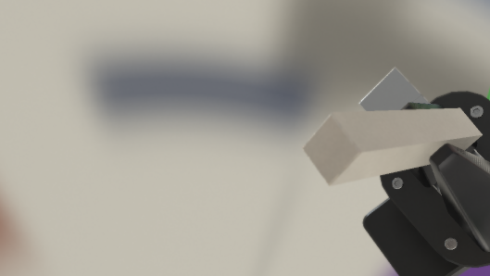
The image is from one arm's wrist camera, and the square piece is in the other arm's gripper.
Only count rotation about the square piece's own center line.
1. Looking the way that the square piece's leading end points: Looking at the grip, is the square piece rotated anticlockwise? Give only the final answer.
yes

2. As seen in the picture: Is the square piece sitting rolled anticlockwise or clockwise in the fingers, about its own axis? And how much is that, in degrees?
4° clockwise
